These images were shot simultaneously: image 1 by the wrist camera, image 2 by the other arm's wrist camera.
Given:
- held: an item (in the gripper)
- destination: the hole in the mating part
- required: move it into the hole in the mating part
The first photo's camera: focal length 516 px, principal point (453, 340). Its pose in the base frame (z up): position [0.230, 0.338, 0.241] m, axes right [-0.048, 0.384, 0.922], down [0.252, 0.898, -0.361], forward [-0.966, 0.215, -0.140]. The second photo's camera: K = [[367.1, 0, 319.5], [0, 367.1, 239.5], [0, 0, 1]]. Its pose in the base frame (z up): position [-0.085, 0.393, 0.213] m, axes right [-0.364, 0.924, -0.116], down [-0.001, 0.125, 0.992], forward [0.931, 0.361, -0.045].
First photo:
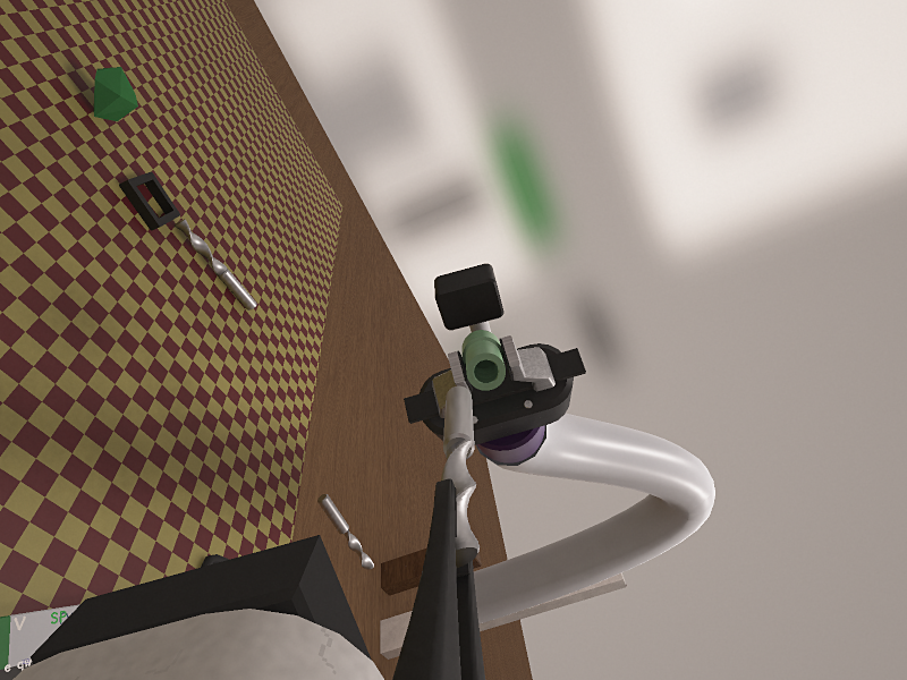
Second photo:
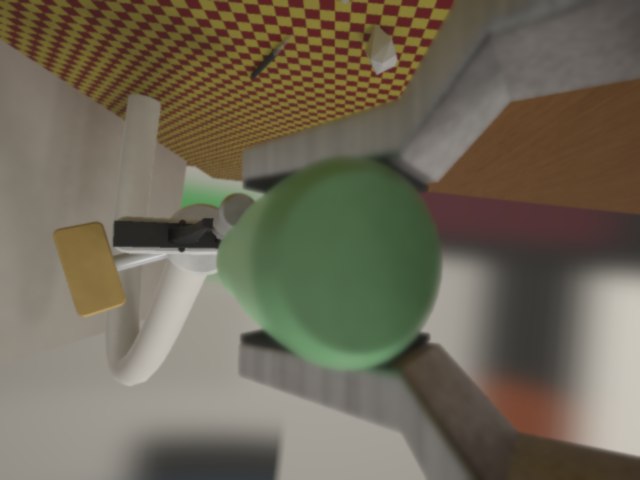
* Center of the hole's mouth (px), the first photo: (486, 371)
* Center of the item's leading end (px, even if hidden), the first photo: (458, 396)
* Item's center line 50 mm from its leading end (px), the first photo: (458, 456)
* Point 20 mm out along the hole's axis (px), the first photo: (488, 385)
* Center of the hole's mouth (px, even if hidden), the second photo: (261, 260)
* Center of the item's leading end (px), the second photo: (239, 211)
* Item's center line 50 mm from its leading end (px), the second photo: (227, 223)
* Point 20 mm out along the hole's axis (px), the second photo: (245, 260)
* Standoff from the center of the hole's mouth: 26.0 mm
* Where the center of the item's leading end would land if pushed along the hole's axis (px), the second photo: (259, 197)
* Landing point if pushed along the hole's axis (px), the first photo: (458, 378)

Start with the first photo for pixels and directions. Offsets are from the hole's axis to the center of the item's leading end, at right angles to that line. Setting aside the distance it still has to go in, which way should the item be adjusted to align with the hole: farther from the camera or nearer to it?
Nearer

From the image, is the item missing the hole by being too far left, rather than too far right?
Yes

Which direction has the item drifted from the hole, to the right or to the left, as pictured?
It has drifted to the left.

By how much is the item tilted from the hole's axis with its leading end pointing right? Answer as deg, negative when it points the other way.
+1

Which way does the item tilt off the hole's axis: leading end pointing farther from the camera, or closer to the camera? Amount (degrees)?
Closer, 4 degrees

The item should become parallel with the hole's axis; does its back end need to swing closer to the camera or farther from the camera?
Closer

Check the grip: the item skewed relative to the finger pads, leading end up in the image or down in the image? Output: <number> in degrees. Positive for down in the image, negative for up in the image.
-4
